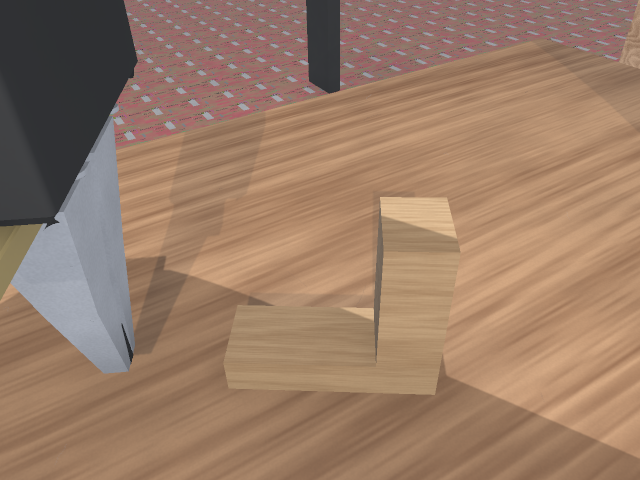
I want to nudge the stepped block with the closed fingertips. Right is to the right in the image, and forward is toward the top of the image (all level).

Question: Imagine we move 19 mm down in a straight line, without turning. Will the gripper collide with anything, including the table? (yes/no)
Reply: yes
